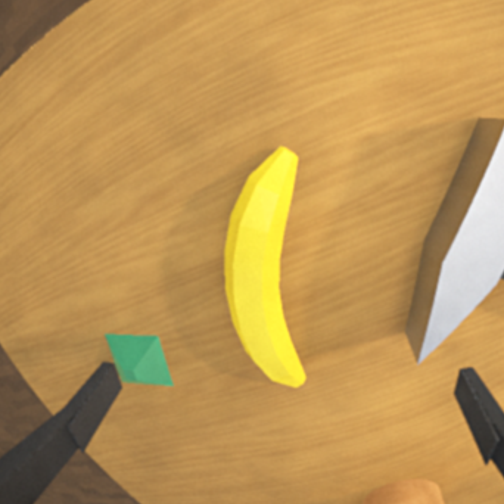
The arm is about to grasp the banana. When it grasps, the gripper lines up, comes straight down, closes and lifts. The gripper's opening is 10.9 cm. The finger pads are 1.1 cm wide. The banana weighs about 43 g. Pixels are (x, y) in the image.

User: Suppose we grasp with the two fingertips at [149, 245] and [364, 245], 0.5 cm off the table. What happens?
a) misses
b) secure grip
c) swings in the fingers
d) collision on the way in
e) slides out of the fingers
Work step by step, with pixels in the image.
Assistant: Way in: clear.
The fingers overlap it by 1.8 cm from their tips.
Width at the pads: 2.7 cm
Once gripped, the pads press on it about 5° from head-on.
Weight: about 43 g
Center of mass: [261, 288], 1.9 cm horizontally from the middle of where it's gripped
The pads can hold that.
Answer: b
